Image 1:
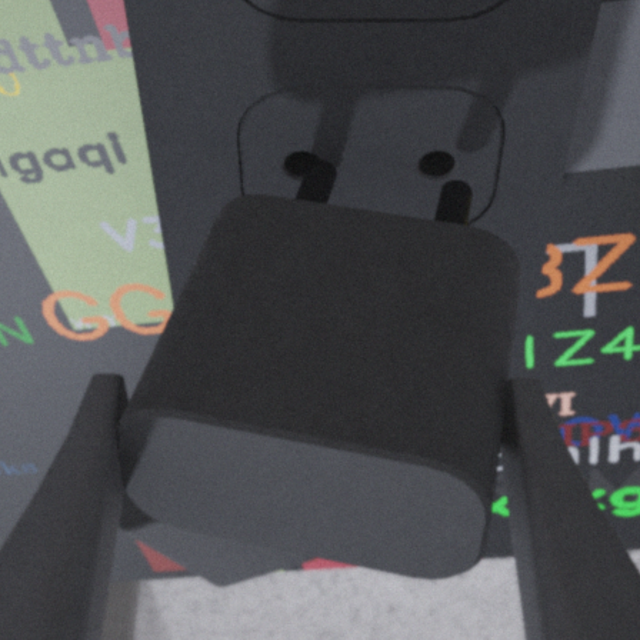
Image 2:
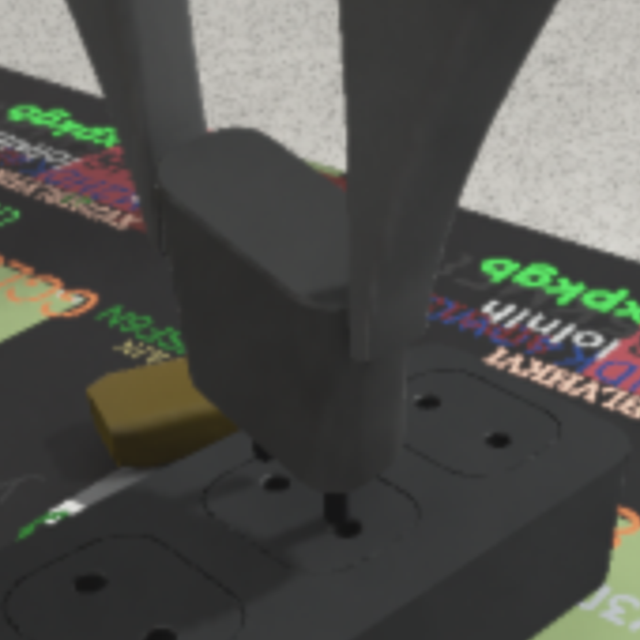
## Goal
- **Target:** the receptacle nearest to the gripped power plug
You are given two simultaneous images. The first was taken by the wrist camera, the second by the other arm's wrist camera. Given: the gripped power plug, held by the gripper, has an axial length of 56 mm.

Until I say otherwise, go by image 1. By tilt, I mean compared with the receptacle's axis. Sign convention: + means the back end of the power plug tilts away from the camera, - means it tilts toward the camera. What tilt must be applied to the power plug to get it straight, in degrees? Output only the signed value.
+10
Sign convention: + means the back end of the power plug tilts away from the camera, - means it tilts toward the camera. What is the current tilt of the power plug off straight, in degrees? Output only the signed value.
-10
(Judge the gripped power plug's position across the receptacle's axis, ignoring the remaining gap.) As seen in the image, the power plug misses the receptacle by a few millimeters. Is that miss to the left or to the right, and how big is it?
To the right, 2.7 mm
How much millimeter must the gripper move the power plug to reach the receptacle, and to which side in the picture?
2.7 mm to the left
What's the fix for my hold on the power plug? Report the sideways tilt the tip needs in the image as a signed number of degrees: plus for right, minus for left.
-12°
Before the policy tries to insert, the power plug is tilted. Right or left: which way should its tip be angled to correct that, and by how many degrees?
Left, 12 degrees
